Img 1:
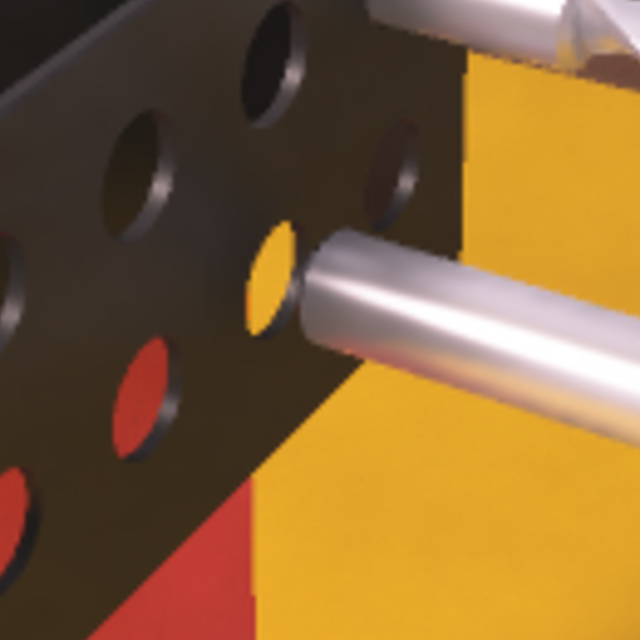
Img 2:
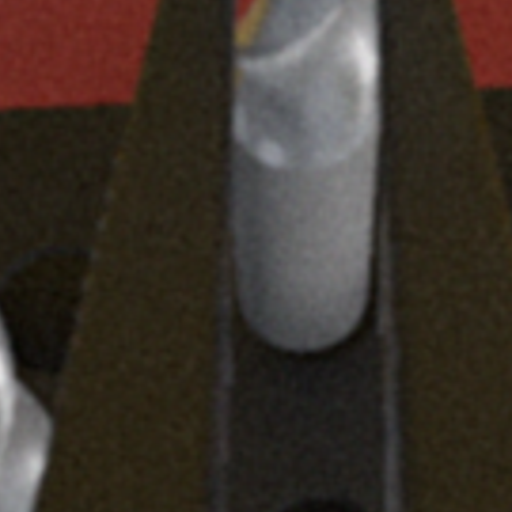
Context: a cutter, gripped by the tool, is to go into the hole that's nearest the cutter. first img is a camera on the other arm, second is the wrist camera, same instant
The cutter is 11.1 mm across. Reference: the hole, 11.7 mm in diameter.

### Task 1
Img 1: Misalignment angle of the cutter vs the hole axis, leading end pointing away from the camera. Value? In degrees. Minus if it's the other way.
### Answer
3
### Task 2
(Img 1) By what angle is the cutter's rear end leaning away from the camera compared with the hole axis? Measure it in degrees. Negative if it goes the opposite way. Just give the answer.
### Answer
-3
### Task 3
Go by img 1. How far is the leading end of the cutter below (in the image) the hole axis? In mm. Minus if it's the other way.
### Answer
-1.0
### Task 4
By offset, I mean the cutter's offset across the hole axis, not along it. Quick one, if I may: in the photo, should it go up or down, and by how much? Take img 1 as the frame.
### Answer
Down, 1.0 mm
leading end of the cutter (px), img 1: (322, 283)
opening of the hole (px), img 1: (277, 280)
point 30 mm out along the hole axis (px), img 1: (564, 367)
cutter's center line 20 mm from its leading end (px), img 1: (508, 342)
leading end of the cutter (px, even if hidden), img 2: (302, 290)
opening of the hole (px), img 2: (312, 299)
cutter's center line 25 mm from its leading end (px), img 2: (302, 193)
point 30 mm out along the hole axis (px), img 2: (292, 175)
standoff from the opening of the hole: 4.5 mm
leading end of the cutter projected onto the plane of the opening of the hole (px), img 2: (305, 306)
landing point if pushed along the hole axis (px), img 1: (281, 271)
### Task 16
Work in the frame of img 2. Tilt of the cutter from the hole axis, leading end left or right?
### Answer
left
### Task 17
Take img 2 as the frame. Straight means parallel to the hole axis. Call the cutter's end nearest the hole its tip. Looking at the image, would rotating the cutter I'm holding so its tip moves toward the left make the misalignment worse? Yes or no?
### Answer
Yes
